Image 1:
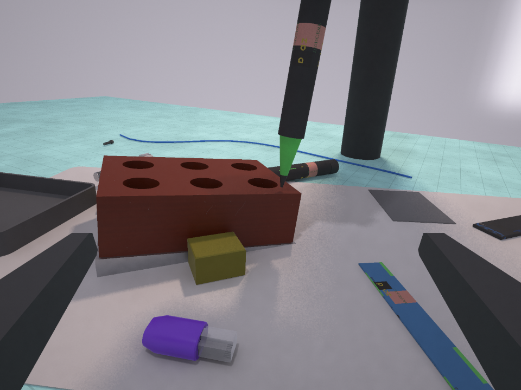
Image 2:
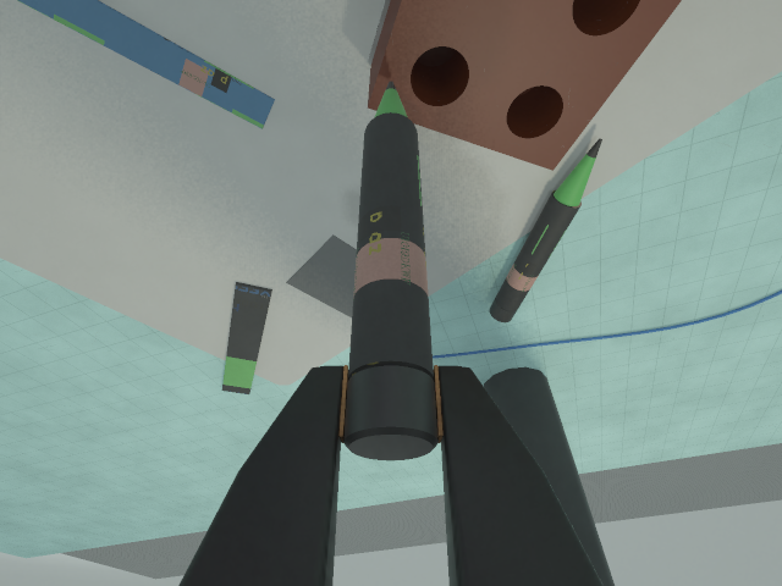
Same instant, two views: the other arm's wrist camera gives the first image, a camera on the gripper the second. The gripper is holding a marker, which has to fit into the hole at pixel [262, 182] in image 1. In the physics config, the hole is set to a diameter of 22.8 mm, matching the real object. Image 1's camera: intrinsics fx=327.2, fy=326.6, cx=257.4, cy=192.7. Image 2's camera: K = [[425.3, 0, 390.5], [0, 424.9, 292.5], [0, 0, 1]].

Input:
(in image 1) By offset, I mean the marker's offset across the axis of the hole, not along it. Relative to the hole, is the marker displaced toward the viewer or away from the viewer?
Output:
Toward the viewer

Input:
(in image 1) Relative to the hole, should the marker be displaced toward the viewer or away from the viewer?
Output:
Away from the viewer

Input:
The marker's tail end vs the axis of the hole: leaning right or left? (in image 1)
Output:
right

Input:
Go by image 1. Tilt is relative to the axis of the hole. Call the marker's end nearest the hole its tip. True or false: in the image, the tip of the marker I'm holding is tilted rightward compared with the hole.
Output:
False

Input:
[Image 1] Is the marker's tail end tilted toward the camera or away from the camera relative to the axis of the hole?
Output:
away

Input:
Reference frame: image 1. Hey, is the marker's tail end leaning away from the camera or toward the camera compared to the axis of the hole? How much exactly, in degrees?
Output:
away, 2 degrees

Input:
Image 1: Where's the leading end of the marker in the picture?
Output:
[281, 186]

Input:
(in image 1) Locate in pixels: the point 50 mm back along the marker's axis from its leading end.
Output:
[294, 115]

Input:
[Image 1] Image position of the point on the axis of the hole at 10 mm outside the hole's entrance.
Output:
[264, 170]

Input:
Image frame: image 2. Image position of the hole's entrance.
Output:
[439, 77]

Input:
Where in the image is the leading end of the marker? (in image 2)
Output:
[390, 83]

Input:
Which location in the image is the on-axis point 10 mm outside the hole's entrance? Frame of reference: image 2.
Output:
[441, 90]

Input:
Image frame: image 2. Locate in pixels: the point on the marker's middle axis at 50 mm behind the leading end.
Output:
[390, 162]

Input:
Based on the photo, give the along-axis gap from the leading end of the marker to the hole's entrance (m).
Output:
0.0032 m

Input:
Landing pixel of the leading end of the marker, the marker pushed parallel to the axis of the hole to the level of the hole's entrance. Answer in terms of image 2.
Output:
[391, 79]

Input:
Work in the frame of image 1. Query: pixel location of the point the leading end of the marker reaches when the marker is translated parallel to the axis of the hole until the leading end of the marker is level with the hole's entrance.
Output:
[280, 191]

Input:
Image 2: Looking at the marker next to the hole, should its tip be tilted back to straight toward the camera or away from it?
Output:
Its tip should be tilted back away from the camera.

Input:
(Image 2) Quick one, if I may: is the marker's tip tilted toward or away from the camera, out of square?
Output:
Toward
